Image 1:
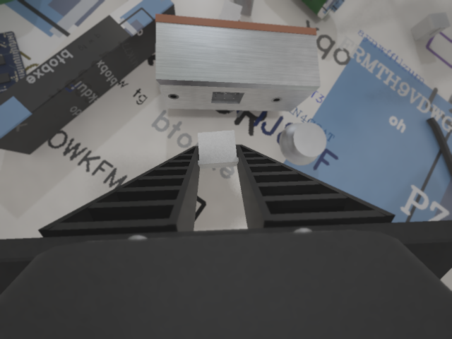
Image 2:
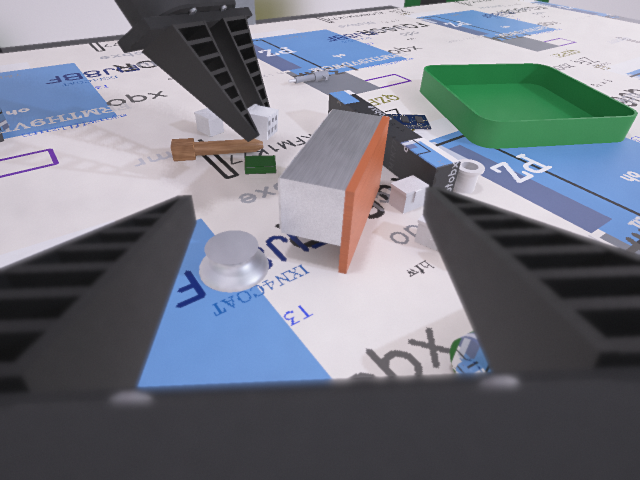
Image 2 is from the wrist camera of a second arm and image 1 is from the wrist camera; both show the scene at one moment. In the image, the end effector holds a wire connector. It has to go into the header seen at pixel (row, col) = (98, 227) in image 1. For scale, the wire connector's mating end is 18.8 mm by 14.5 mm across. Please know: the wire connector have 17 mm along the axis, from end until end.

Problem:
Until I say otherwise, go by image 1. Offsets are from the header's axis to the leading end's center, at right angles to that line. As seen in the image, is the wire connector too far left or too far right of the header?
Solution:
Too far left

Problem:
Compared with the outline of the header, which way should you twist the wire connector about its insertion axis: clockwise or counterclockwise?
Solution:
Twist it clockwise.

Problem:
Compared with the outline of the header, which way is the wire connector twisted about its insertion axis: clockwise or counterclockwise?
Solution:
It's twisted counterclockwise.

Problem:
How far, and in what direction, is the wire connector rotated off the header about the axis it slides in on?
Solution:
7 degrees counterclockwise

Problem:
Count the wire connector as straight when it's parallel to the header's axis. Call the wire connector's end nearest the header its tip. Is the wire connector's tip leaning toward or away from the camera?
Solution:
It's leaning away from the camera.

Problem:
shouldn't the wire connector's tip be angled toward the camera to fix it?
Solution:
yes

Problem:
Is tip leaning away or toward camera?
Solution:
away

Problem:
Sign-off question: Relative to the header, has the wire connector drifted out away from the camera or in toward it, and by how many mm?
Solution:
In toward the camera, 12.7 mm

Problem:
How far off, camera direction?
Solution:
12.7 mm too close to the camera.
